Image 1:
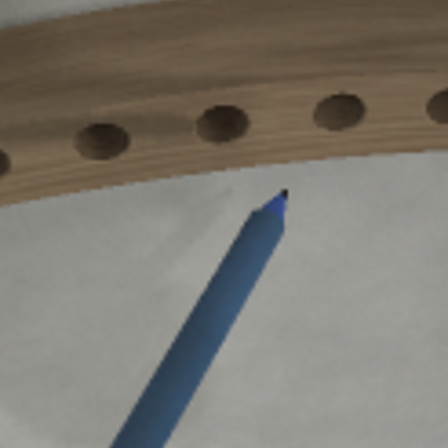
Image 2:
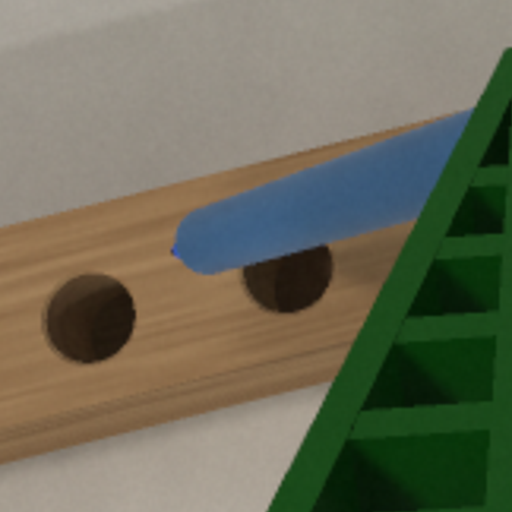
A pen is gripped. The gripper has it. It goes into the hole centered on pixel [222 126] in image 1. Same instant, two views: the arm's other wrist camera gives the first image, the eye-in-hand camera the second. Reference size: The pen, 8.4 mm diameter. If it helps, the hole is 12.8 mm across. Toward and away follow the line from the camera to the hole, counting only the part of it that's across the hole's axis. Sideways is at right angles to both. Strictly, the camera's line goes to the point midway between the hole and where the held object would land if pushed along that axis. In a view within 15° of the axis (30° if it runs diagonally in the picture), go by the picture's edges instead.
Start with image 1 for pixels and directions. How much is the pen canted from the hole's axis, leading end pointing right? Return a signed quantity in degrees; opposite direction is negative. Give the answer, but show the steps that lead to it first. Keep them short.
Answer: Leading end at x=286, y=190
50 mm back along its center line: x=200, y=337
If it were straight, that would be at x=340, y=379
The difference has a component of 123.8 px left
At about 5.09 px/mm, that's 123.8 / 5.09 = 24.3 mm
Its back end leans asin(24.3 / 50) = 29° that way, so its leading end points right
Answer: 29
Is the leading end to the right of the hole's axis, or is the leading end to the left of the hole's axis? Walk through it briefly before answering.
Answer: Leading end at x=286, y=190, hole at x=222, y=126
Gap along the axis ≈ 21.6 mm
Pushed straight in, it lands at x=264, y=125
Its miss has a component of 40.5 px right
Scale that way ≈ 4.17 px/mm
Offset = 40.5 / 4.17 = 9.7 mm
Answer: right
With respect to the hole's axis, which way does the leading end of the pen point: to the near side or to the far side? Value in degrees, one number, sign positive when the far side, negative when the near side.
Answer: 18
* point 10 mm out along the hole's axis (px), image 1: x=230, y=155
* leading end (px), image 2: x=173, y=252
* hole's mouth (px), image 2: x=287, y=267
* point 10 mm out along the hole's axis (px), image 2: x=271, y=256
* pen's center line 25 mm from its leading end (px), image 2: x=241, y=230
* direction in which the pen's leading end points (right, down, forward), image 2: [-0.51, 0.16, 0.85]
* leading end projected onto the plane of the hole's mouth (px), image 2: x=215, y=275
